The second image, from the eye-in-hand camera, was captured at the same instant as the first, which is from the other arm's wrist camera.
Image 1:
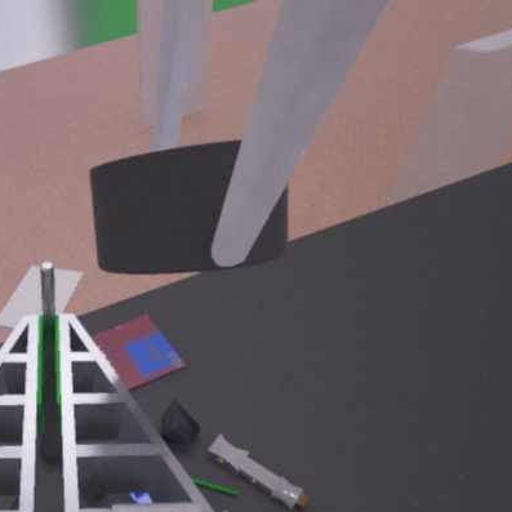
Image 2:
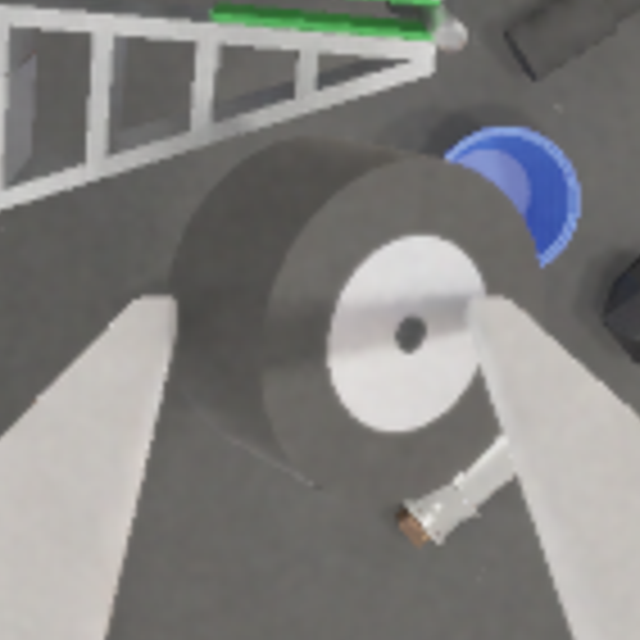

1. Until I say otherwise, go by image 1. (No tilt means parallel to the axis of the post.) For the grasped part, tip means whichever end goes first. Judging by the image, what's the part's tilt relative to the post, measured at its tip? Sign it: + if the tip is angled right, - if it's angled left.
10°
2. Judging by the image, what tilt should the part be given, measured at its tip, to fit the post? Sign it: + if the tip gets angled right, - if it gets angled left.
-10°
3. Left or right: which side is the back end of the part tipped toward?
Left
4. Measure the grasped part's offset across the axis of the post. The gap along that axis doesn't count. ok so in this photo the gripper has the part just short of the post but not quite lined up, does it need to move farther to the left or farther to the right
farther to the left
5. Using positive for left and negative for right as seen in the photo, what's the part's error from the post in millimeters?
-33 mm
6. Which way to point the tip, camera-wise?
Away from the camera.
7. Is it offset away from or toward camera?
Toward
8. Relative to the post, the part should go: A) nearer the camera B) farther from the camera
B
